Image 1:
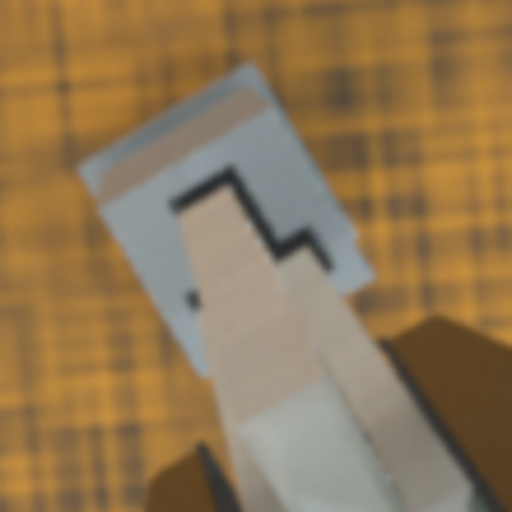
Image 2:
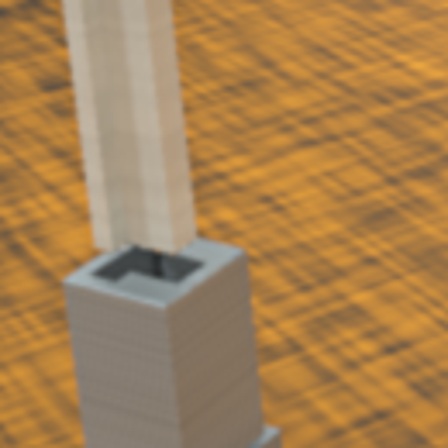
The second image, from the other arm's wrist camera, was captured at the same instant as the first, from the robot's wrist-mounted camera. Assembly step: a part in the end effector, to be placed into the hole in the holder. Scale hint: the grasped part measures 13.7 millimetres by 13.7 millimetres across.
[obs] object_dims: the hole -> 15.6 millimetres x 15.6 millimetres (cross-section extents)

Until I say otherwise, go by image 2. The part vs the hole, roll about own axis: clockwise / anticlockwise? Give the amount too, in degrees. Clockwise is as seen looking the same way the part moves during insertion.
0°
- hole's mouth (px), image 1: [236, 244]
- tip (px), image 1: [235, 254]
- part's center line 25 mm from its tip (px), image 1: [253, 295]
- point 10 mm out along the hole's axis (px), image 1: [243, 258]
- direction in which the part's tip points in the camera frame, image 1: [0.10, -0.11, 0.99]
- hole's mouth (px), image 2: [155, 263]
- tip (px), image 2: [154, 243]
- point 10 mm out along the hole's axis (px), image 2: [149, 209]
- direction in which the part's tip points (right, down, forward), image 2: [0.05, 0.94, 0.32]
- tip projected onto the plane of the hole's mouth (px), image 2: [156, 261]
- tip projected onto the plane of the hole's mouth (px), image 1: [233, 249]
